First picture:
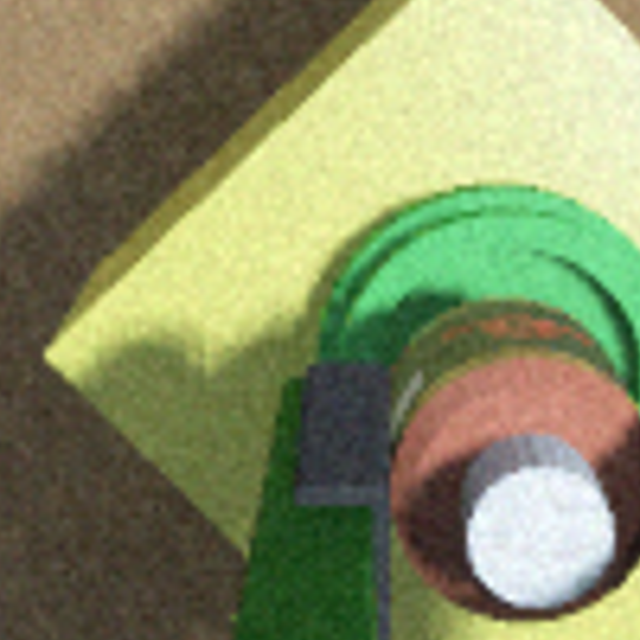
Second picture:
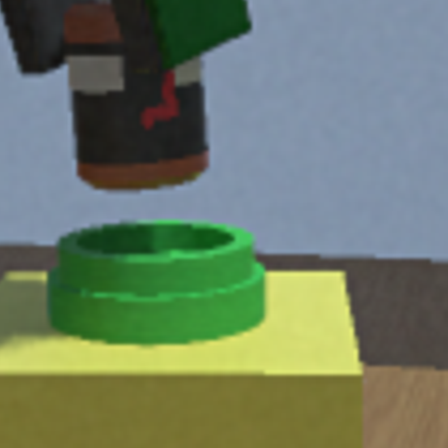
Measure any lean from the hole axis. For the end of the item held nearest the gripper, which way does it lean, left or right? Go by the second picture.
left
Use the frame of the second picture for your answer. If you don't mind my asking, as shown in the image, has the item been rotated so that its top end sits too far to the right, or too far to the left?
Its top end sits 3° too far to the left.
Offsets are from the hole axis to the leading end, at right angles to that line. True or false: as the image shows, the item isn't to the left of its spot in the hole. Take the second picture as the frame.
False
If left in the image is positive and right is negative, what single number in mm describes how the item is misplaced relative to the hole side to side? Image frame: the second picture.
+1.7 mm
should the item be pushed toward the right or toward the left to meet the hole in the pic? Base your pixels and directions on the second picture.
toward the right
